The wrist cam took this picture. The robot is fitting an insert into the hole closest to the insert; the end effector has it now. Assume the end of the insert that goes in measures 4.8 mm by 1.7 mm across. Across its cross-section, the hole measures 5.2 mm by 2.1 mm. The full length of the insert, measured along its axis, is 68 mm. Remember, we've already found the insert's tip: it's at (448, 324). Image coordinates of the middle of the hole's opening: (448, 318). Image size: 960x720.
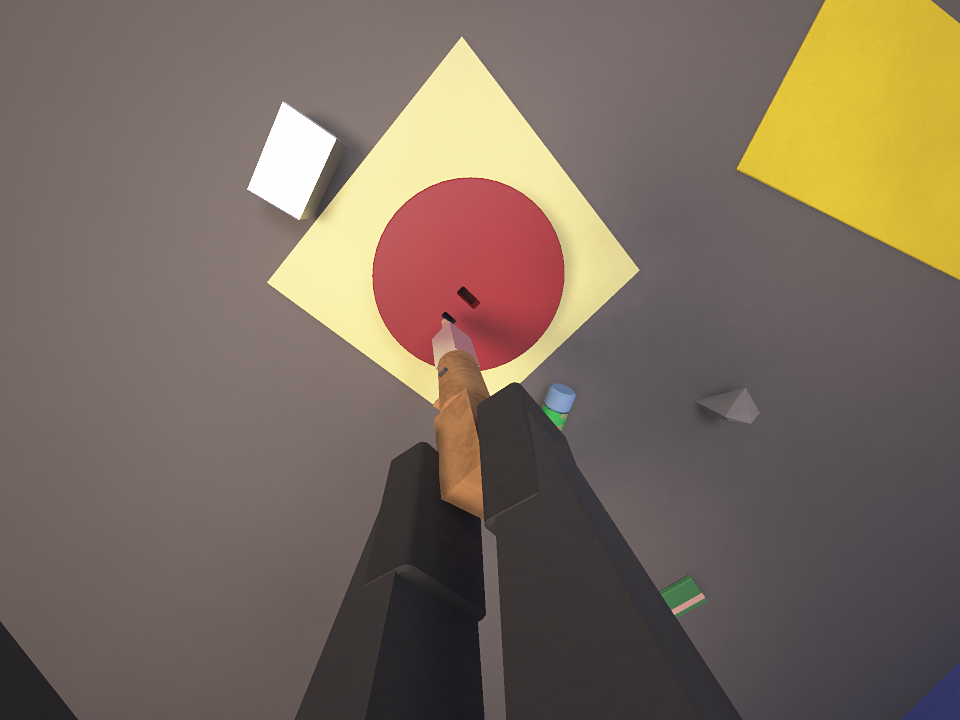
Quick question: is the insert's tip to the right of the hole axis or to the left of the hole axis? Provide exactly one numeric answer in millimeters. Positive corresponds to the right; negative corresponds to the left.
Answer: -0.6

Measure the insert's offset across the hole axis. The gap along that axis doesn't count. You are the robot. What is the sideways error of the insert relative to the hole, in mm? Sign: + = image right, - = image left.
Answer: -0.6 mm

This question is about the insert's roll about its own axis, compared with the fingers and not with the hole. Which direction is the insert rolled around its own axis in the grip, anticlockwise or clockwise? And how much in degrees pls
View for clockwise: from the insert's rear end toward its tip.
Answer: anticlockwise, 9°

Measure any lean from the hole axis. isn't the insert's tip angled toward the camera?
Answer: yes

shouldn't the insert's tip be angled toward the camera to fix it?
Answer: no

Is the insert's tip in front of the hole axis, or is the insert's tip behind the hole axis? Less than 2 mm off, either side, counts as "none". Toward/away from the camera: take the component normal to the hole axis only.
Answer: none

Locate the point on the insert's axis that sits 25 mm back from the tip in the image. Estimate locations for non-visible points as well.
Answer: (456, 361)

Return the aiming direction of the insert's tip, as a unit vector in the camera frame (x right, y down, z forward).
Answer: [-0.17, -0.49, 0.86]

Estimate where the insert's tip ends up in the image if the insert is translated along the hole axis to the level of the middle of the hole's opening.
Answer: (446, 315)
